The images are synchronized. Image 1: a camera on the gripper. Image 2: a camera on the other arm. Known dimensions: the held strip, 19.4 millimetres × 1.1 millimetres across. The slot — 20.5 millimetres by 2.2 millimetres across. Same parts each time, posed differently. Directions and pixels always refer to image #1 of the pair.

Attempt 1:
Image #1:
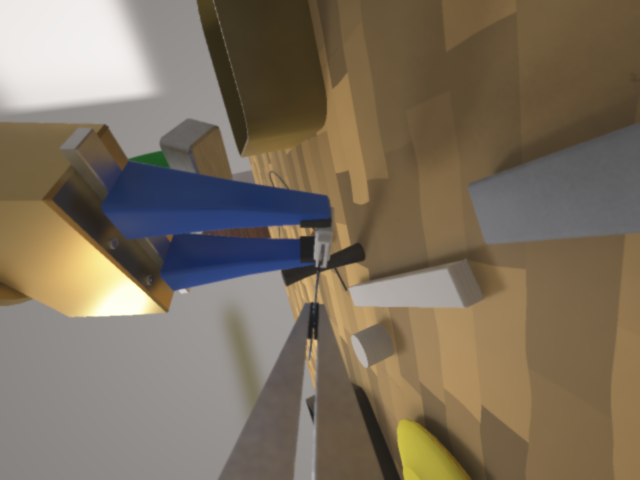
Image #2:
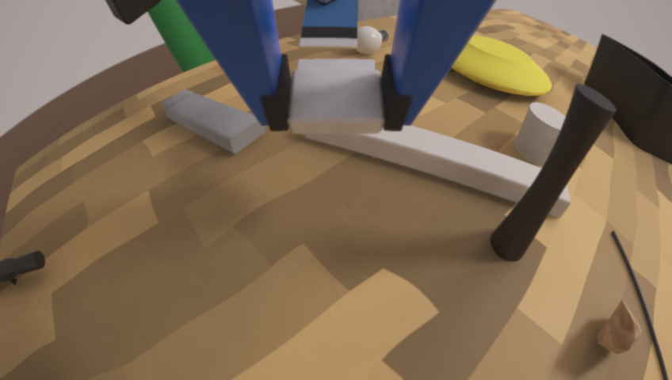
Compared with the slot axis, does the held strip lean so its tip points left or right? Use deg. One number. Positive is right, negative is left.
0.9
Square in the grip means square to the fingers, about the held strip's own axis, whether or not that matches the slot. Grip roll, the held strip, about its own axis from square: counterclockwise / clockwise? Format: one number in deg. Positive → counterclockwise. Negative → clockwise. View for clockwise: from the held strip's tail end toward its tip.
-0.6
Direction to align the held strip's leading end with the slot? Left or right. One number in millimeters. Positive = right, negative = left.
1
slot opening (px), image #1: (322, 255)
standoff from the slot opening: 7 mm

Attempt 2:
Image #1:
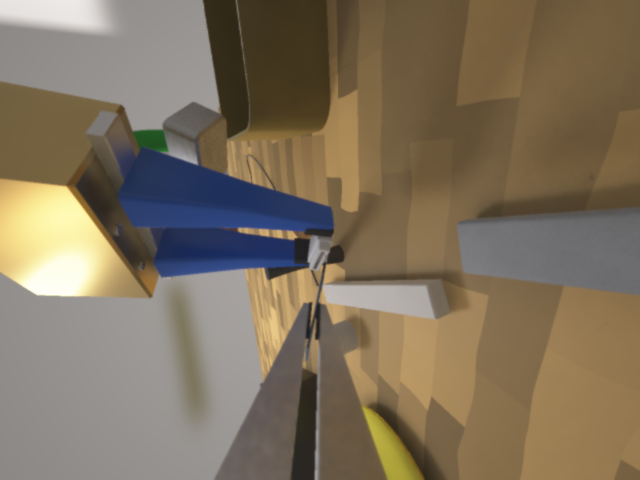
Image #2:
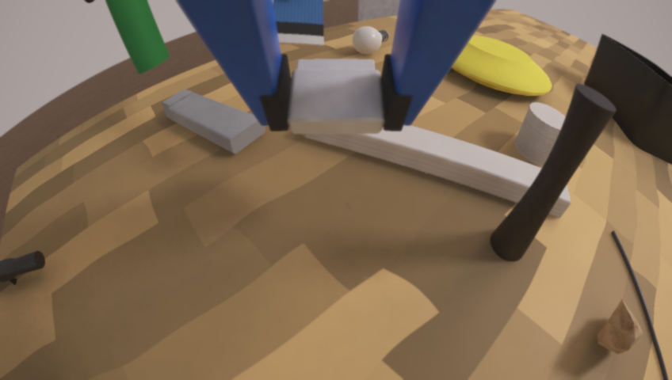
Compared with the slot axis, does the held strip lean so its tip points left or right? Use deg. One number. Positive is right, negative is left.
6.2
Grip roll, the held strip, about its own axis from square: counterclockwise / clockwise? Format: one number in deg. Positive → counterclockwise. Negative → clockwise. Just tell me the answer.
-0.2
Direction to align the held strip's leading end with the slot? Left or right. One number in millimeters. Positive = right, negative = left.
-4
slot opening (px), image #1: (318, 261)
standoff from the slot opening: 10 mm
